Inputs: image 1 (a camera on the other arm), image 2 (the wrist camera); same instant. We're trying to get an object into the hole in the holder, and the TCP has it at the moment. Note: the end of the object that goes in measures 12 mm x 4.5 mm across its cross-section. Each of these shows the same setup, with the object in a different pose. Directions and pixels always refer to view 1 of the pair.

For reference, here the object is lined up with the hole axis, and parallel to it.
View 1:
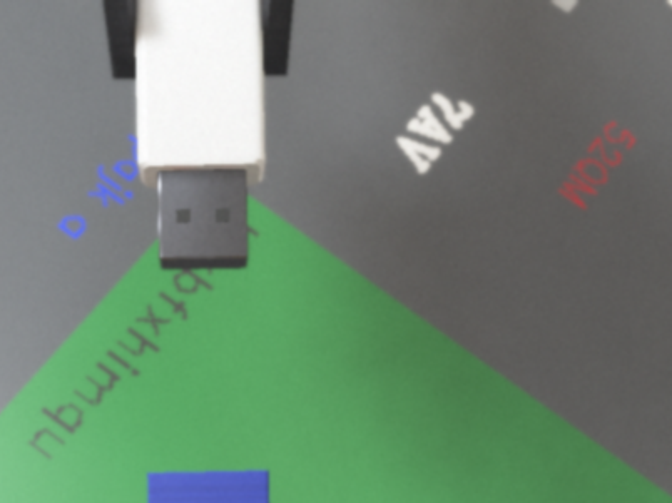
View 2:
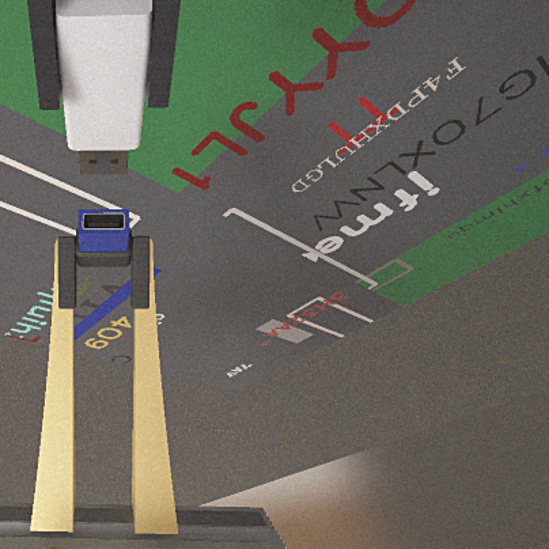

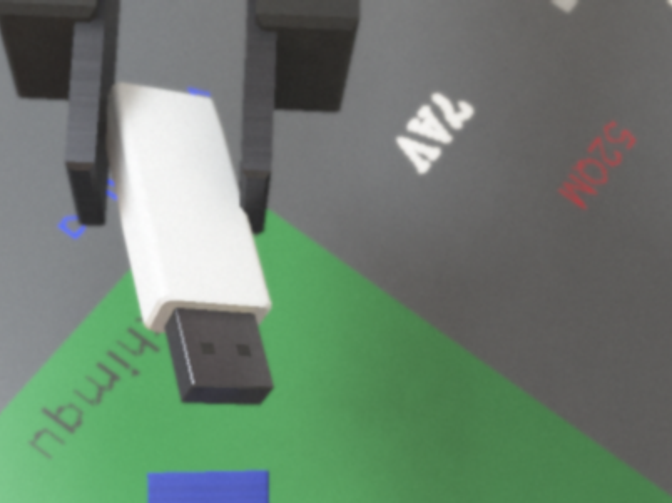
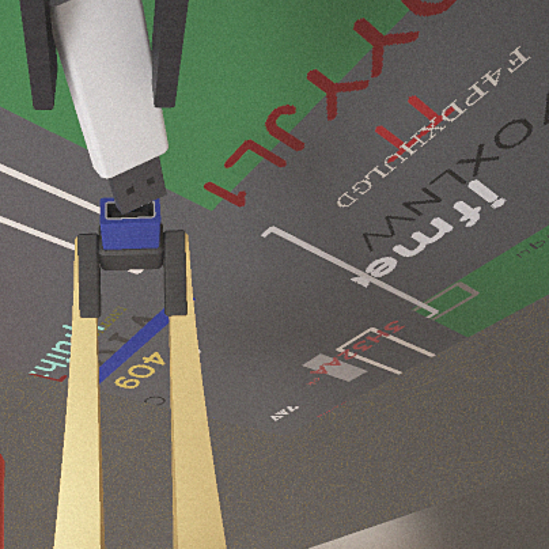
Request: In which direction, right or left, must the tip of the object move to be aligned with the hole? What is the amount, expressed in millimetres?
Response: 3 mm left
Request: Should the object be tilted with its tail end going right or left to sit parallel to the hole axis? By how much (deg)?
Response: 11° right
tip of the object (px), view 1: x=228, y=396
